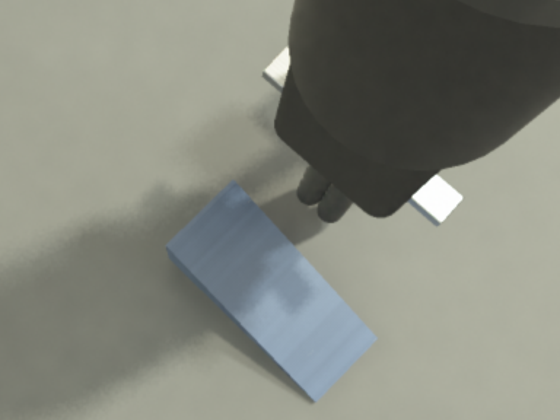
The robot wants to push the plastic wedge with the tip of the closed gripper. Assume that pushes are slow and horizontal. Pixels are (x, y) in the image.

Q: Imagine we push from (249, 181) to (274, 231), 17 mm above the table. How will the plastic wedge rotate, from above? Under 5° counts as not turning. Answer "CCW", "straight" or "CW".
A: straight
